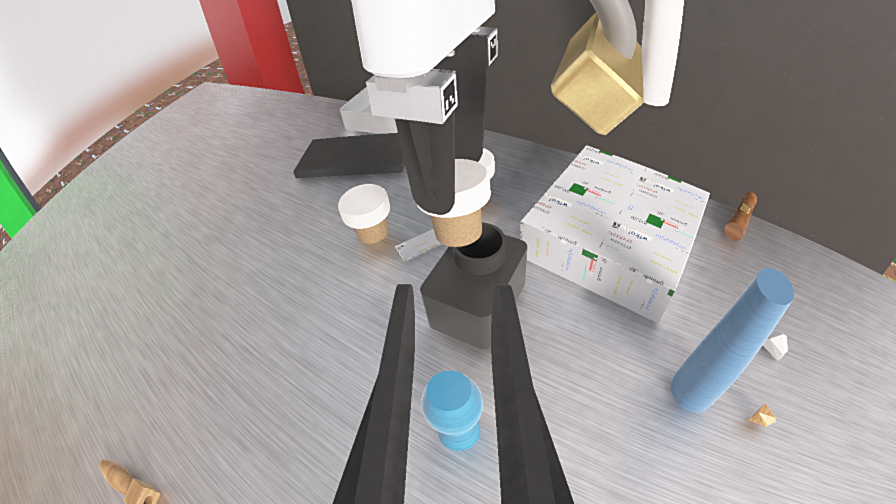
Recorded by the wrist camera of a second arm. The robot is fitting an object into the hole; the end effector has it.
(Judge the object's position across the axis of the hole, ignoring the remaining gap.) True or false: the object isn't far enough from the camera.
True
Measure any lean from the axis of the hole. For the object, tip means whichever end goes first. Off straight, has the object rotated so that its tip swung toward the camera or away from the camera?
Toward the camera
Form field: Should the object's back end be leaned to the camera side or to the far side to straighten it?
The back end should be leaned 9° to the camera side.
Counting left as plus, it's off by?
13 mm
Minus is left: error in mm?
-13 mm
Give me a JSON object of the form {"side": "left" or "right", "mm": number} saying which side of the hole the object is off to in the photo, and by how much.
{"side": "left", "mm": 13}
